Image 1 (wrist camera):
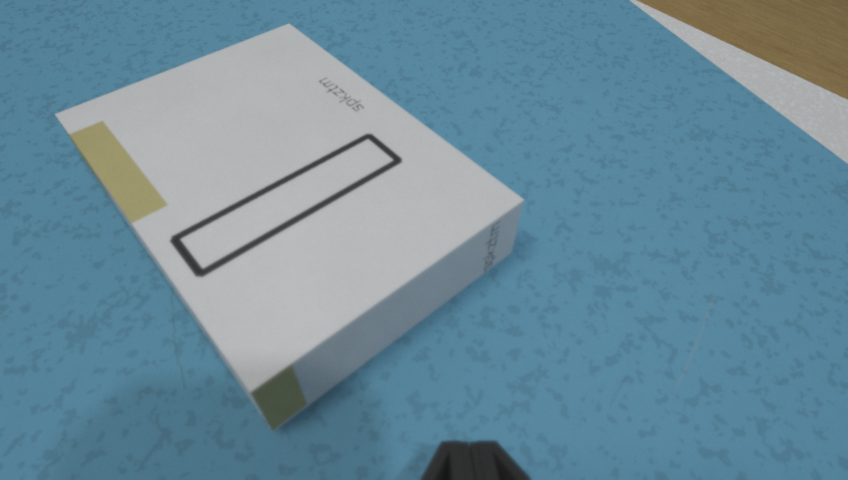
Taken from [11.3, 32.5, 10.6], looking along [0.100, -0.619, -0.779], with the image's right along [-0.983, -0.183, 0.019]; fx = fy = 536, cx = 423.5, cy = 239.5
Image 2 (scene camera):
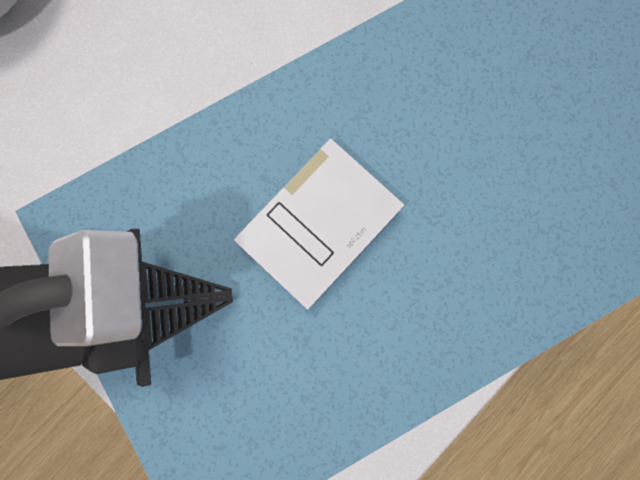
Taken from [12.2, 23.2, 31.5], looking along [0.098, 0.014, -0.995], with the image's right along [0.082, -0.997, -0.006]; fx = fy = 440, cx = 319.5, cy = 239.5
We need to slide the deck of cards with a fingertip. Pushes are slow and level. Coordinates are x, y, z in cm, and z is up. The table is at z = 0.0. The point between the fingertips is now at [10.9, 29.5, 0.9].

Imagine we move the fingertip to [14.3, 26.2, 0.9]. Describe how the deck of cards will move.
It slides along with almost no turn.

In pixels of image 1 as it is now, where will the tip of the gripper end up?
[332, 274]

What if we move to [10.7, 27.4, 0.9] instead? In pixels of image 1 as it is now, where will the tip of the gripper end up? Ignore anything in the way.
[491, 354]

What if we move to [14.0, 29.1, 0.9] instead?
[300, 405]
